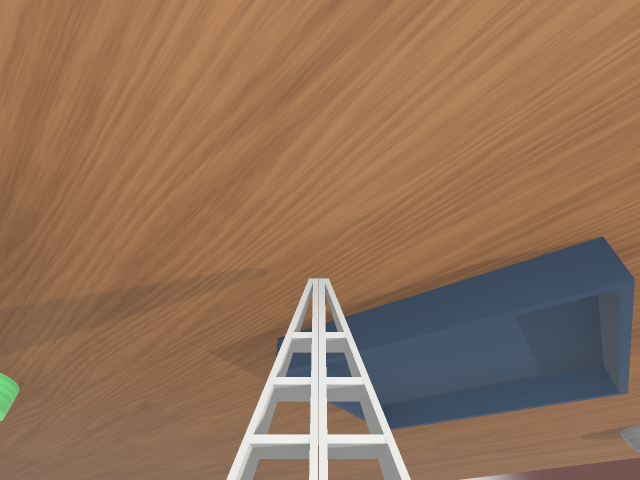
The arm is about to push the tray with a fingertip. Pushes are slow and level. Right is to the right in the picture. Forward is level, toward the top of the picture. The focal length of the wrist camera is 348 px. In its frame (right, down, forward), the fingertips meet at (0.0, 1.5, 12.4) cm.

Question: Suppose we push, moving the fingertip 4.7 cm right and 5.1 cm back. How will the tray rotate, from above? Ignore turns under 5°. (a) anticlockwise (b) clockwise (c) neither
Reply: c
